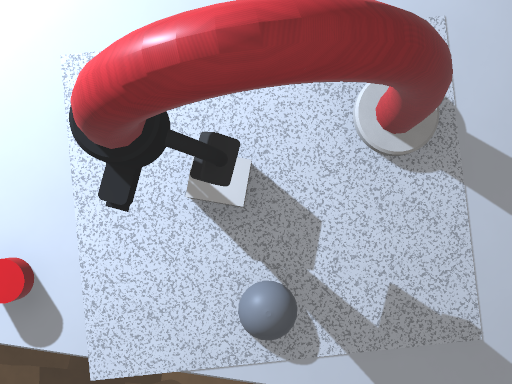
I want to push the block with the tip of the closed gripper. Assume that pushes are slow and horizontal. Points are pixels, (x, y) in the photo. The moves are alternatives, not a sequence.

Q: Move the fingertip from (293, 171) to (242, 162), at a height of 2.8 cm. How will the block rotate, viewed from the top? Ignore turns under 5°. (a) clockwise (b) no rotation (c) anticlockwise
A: c

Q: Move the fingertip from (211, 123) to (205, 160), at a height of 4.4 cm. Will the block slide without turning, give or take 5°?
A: No

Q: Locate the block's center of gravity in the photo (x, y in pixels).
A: (219, 179)

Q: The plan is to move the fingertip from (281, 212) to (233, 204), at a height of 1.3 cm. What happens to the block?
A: It slides, and turns clockwise by about 10° (seen from above).

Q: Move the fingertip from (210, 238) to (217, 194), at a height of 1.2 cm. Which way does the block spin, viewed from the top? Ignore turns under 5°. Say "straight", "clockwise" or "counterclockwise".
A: straight

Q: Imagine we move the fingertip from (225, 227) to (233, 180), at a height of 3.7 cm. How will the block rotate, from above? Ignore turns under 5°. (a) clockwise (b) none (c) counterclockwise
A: c

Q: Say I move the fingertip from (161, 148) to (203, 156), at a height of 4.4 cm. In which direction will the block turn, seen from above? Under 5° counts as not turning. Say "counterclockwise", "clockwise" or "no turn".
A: clockwise

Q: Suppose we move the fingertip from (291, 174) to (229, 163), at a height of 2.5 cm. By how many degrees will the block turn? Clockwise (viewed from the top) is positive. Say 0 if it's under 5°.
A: -18

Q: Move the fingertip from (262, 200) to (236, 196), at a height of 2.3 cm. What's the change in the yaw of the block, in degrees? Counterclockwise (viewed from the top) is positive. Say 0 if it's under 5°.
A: -9

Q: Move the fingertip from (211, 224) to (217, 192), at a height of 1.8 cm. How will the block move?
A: It slides along with almost no turn.
